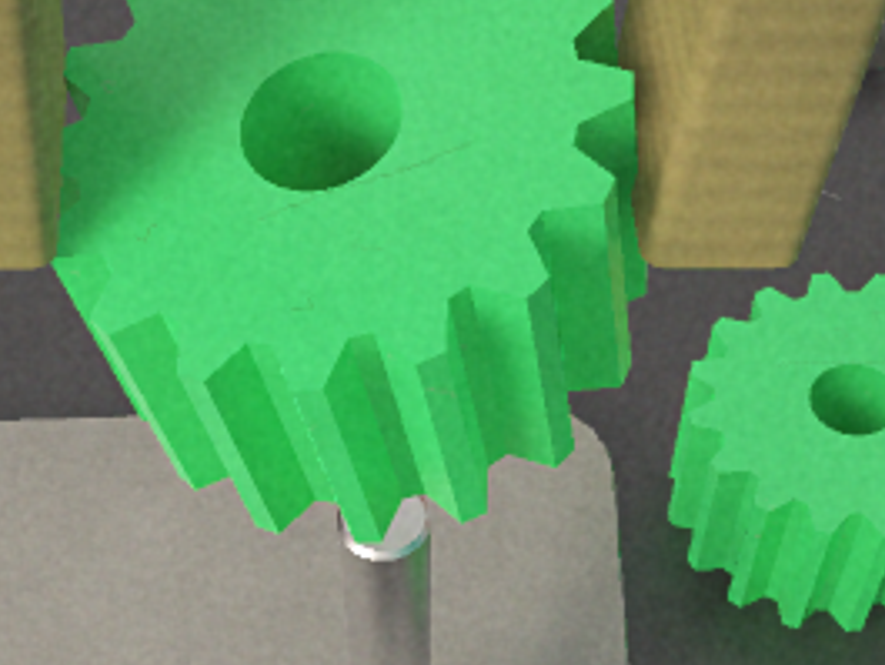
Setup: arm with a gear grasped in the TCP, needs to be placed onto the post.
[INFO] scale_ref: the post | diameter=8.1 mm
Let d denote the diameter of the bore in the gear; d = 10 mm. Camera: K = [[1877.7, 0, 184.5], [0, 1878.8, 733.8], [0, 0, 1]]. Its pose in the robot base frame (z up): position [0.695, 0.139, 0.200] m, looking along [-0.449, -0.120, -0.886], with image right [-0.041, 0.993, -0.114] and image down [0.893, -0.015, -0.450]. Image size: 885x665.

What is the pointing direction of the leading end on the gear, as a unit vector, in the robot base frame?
[-0.12, 0.14, -0.98]
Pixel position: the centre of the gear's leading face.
[377, 305]
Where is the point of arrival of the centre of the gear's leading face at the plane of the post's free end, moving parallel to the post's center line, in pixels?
[385, 538]
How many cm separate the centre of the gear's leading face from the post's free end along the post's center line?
3.0 cm
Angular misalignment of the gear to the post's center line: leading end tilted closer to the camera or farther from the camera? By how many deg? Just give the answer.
farther, 7 deg
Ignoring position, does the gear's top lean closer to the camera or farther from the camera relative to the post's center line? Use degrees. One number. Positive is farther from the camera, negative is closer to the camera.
-7
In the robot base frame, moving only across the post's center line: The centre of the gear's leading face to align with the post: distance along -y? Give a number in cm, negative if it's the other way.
0.0
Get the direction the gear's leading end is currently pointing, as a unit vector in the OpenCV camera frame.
[0.26, 0.33, 0.91]
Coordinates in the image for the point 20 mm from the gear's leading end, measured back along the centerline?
[322, 127]
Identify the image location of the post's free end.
[383, 516]
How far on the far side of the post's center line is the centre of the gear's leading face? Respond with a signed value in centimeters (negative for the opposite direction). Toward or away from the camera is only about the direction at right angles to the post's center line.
-0.2
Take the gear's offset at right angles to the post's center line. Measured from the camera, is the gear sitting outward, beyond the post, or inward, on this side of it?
Inward
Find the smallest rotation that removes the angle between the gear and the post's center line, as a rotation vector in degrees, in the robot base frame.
[-8, -7, 0]
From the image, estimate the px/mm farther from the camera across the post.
9.9
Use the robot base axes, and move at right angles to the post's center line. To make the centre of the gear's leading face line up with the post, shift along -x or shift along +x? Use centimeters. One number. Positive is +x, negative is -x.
-0.2
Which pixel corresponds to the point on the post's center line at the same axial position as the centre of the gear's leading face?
[375, 280]
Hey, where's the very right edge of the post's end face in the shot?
[425, 514]
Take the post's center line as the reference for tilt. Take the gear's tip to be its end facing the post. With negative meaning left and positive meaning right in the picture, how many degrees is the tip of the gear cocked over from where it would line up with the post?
8°
